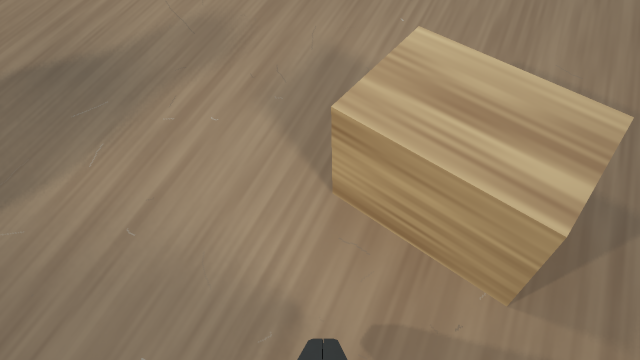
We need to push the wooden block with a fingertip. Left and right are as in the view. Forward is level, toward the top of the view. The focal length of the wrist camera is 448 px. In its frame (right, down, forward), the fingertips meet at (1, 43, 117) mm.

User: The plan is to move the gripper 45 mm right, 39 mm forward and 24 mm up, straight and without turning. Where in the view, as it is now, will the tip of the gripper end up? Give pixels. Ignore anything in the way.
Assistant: (489, 165)

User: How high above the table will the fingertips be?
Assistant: 38 mm

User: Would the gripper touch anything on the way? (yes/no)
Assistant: yes

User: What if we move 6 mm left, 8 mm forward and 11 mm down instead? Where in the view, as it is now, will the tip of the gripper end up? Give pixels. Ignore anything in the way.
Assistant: (303, 326)
